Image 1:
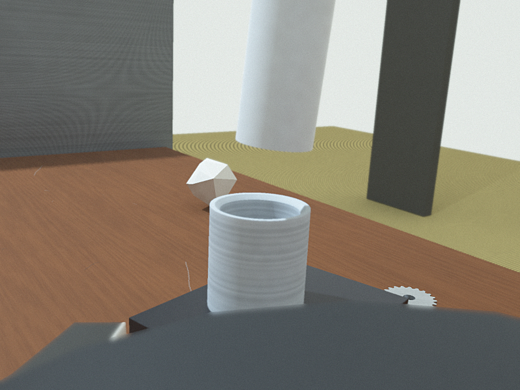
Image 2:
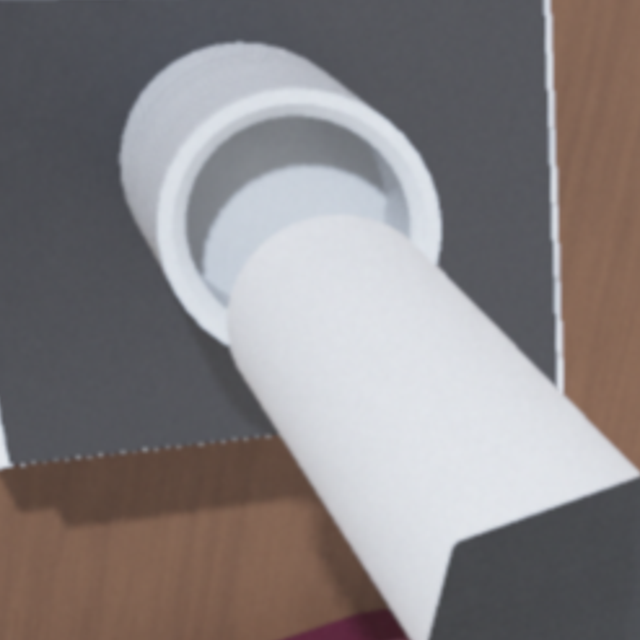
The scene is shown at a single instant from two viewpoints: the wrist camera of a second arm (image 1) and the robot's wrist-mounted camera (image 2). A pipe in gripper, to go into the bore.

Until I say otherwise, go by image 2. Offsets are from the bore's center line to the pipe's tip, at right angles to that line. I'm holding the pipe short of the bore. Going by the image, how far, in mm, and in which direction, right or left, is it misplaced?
1.3 mm, left

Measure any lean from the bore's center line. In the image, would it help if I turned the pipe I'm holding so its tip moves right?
Yes

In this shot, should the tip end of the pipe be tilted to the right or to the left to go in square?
It should be tilted to the right.

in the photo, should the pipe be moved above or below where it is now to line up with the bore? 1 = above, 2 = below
1

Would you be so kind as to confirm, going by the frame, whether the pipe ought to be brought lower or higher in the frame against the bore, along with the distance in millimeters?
Higher, 5.9 mm

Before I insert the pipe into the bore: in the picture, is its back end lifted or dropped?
Dropped

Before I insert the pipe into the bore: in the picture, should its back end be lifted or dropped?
Lifted
